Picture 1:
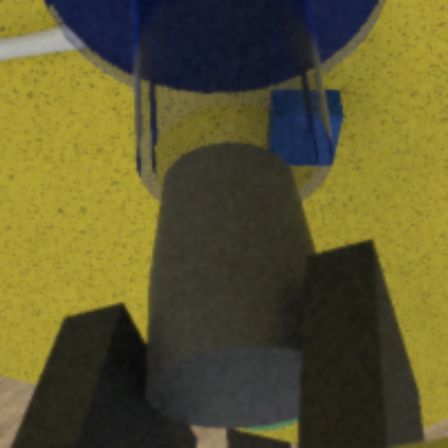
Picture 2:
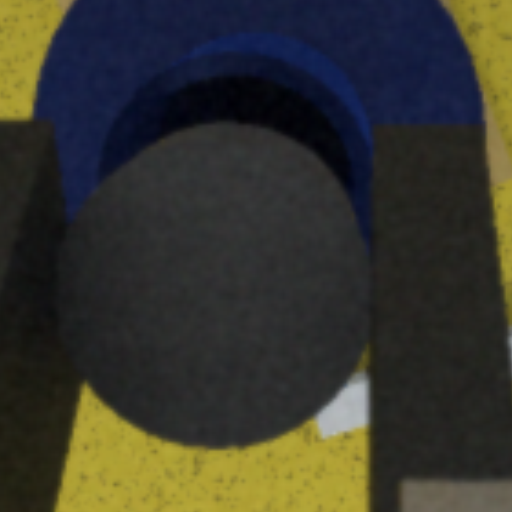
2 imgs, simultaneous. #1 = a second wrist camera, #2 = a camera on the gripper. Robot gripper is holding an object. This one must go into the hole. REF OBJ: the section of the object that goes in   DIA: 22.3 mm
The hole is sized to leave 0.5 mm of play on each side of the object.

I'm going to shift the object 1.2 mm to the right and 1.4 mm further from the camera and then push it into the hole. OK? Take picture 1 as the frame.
Yes. It's already straight, so go ahead.
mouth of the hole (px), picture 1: (236, 163)
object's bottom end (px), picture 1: (229, 186)
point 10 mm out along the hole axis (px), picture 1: (241, 222)
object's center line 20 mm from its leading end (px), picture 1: (238, 314)
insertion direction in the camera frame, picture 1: [-0.11, -0.90, 0.42]
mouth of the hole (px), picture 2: (236, 193)
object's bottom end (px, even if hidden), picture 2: (240, 220)
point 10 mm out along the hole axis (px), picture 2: (228, 212)
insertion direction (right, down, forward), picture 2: [0.01, -0.23, 0.97]
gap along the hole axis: 5.0 mm
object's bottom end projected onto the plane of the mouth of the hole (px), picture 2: (244, 210)
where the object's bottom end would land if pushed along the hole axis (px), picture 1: (226, 157)
